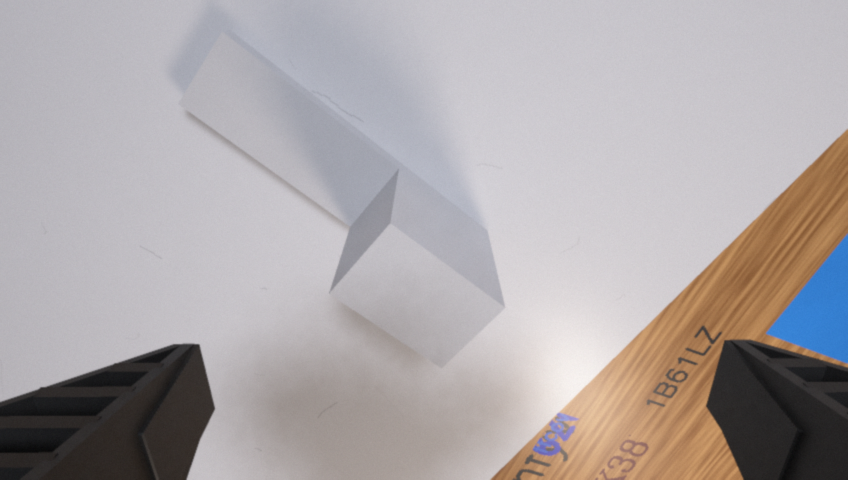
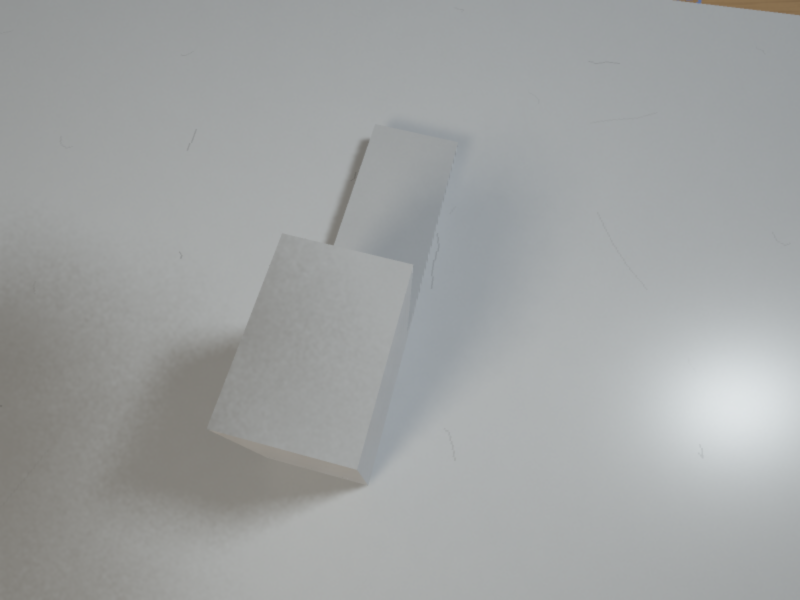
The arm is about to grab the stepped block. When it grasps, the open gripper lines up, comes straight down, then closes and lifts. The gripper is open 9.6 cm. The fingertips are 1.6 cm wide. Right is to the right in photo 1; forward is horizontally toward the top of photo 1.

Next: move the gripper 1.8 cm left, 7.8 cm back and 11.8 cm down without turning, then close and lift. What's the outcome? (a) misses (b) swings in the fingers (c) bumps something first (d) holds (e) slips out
e

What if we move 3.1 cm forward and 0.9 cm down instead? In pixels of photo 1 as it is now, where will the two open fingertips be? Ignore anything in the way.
(196, 210) and (730, 204)

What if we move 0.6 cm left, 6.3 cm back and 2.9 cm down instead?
(261, 479) and (592, 478)

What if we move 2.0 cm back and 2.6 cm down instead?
(261, 370) and (644, 367)

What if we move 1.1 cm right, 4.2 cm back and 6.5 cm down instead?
(334, 347) and (624, 345)

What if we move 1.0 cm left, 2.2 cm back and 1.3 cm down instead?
(205, 414) and (620, 411)

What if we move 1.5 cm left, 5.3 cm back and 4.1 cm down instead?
(238, 424) and (556, 422)
